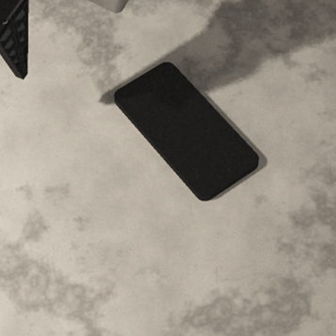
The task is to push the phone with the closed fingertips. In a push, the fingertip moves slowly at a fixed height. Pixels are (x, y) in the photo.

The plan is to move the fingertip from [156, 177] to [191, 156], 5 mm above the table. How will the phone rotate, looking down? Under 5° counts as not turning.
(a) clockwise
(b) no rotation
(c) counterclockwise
c
